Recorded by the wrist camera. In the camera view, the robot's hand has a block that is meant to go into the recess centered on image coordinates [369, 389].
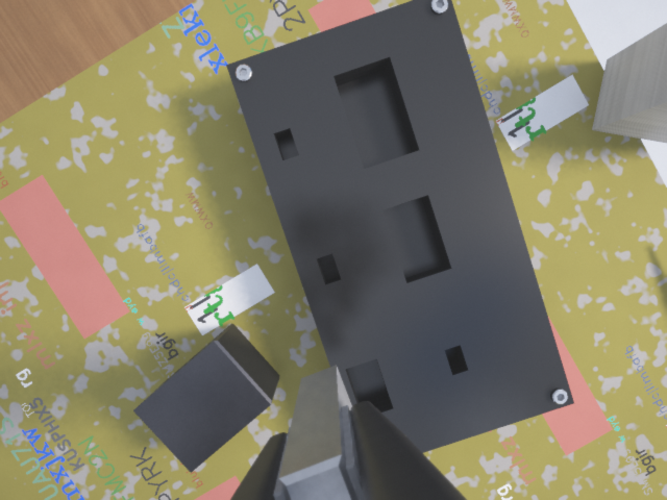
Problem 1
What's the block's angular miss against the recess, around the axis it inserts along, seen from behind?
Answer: 2.3 degrees counterclockwise
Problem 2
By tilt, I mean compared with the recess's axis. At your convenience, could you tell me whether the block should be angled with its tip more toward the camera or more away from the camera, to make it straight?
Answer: Toward
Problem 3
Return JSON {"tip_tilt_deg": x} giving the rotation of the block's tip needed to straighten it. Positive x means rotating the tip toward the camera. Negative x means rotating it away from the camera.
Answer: {"tip_tilt_deg": 3.4}
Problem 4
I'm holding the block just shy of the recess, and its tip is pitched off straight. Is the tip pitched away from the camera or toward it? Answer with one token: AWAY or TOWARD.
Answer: AWAY
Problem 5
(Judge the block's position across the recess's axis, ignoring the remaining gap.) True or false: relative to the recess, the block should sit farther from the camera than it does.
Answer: True
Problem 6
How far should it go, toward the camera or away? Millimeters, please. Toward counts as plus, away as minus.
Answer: -15.0 mm
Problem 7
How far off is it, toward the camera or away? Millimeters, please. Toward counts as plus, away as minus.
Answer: +15.0 mm
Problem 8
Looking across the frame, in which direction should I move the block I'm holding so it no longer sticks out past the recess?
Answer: To the right.
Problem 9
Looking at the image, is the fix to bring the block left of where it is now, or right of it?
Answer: The fix is to bring it right.
